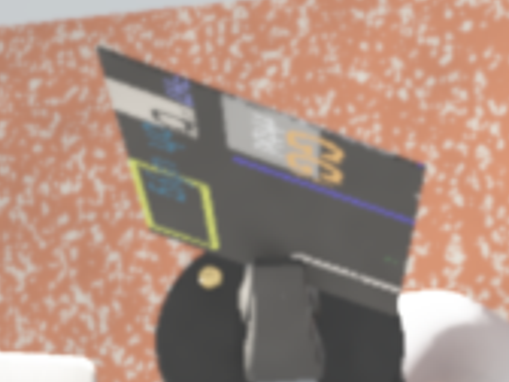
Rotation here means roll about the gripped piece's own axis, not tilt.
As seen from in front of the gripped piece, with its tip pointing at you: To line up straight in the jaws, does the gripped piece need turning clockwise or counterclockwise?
counterclockwise
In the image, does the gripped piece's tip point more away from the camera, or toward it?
toward
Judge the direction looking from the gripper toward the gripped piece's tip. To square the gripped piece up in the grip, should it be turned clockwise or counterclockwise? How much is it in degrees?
clockwise, 24°
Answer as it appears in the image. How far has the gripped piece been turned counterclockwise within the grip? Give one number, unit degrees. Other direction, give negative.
-24
